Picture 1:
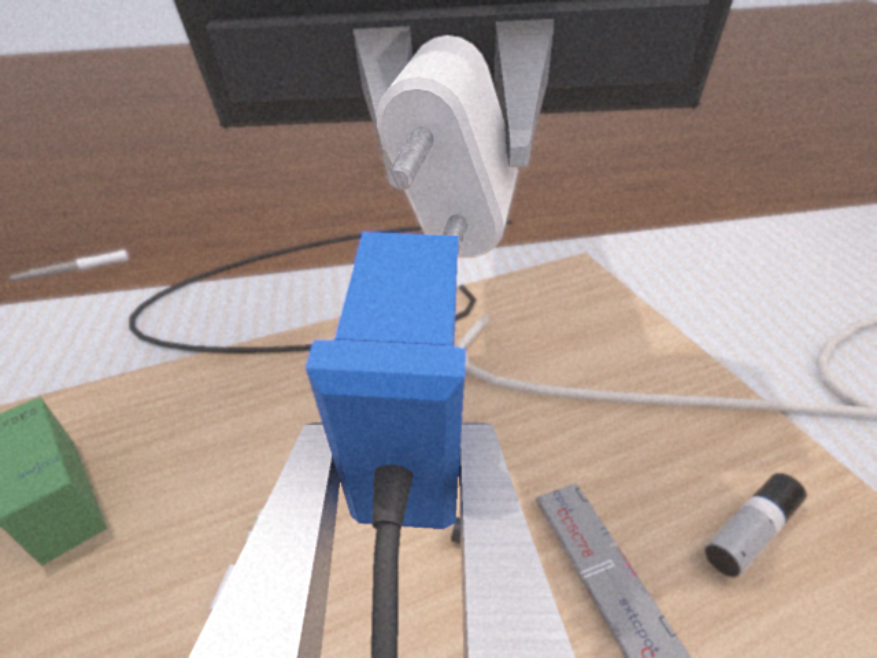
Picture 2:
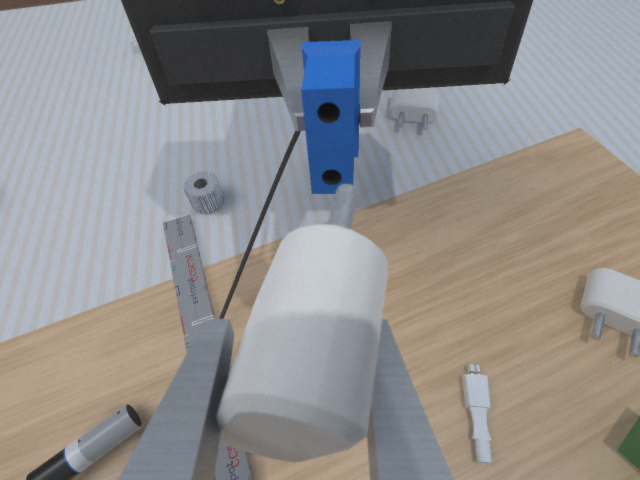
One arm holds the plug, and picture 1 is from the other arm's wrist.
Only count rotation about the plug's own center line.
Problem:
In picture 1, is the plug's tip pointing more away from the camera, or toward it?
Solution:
Toward

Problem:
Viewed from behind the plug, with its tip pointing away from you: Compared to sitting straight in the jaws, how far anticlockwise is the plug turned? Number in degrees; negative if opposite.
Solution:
-19.3
